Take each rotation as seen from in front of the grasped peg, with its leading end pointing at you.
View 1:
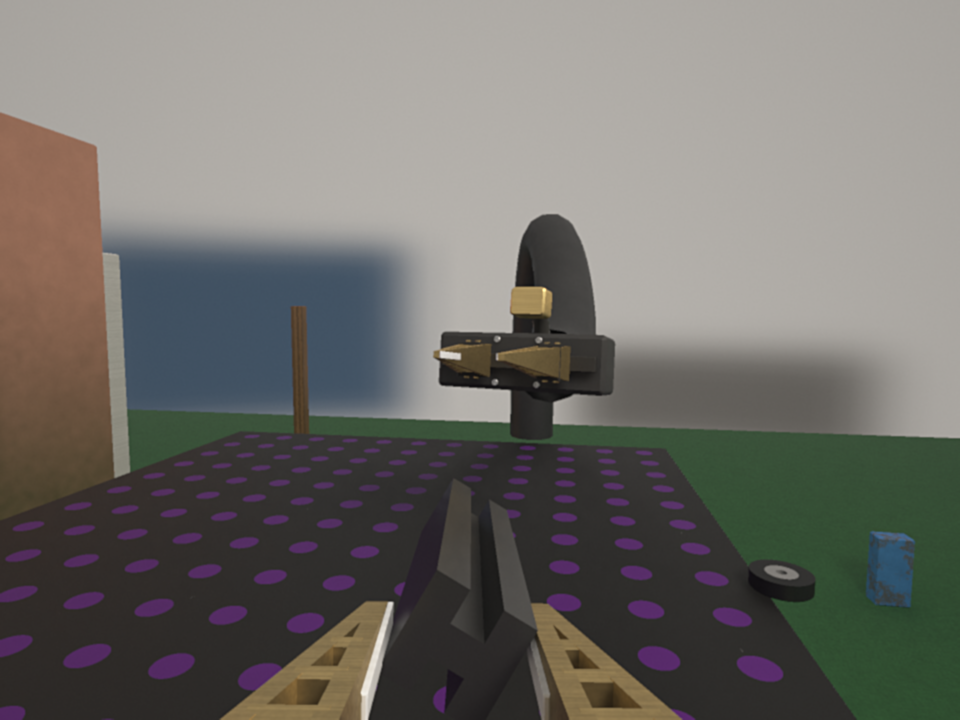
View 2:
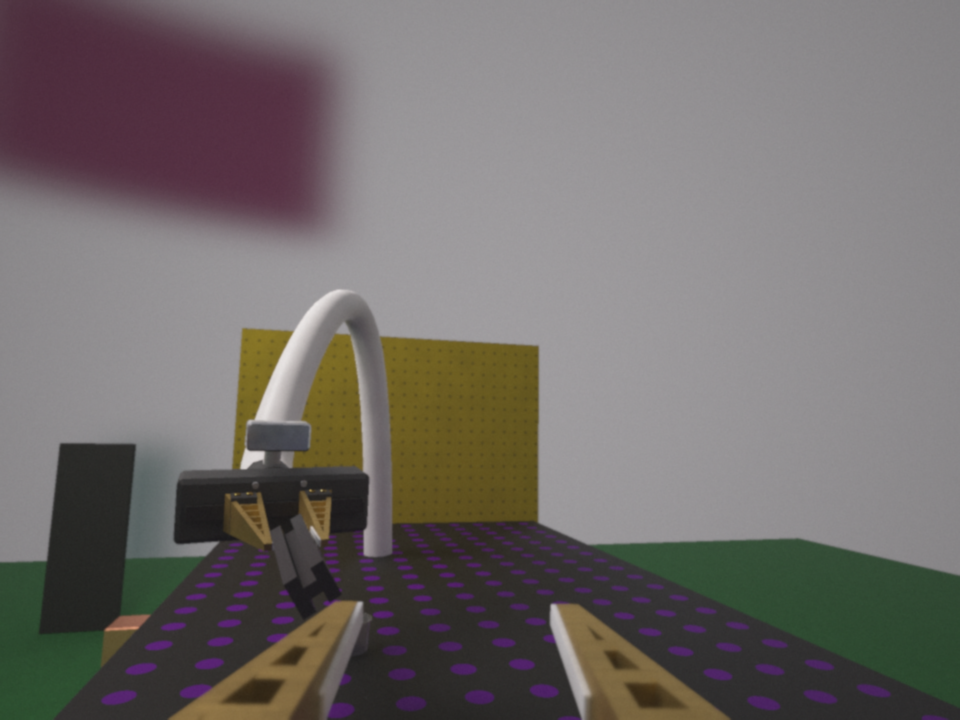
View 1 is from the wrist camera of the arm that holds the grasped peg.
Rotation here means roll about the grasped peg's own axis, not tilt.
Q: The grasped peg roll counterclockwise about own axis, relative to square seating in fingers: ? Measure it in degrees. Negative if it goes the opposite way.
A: 30
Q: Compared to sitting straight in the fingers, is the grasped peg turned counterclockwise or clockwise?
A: counterclockwise
